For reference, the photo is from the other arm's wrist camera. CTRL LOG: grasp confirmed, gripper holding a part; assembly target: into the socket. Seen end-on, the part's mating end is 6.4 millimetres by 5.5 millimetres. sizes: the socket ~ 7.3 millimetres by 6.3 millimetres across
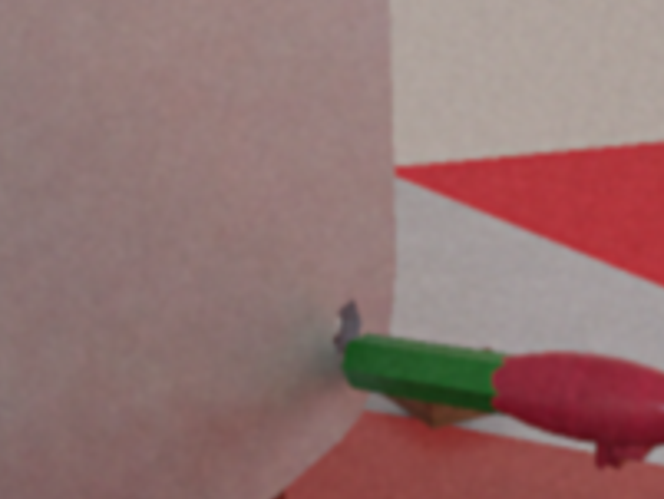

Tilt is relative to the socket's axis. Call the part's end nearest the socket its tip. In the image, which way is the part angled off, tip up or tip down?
Tip up

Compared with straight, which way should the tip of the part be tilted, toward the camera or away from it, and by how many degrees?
Toward the camera, 9°

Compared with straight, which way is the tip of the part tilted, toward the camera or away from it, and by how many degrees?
Away from the camera, 9°

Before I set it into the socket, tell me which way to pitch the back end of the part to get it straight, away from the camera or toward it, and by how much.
Away from the camera by 9°

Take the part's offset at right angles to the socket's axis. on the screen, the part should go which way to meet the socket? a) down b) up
b

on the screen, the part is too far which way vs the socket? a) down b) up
a

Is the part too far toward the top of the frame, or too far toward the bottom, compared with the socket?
Too far toward the bottom
